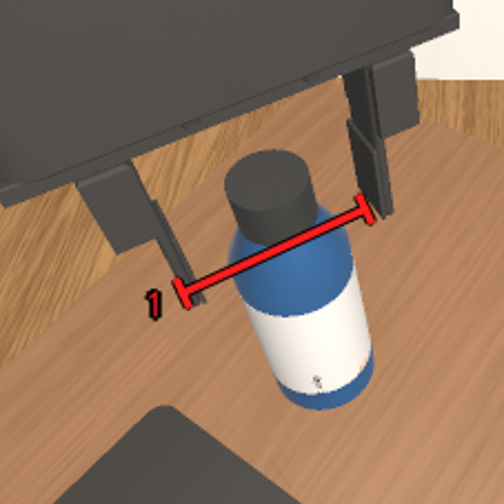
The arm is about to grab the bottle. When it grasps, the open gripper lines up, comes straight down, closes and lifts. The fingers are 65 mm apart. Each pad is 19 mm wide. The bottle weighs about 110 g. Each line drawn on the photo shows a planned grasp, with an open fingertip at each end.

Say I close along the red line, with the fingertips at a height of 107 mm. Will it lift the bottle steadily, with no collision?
No.
